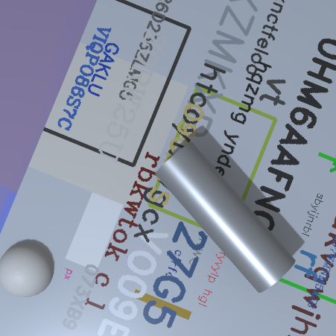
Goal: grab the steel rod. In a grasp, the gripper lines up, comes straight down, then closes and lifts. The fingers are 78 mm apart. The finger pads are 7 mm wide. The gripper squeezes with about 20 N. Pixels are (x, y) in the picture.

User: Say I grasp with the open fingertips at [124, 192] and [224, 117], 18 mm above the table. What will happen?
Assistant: It slips out of the fingers as they lift.
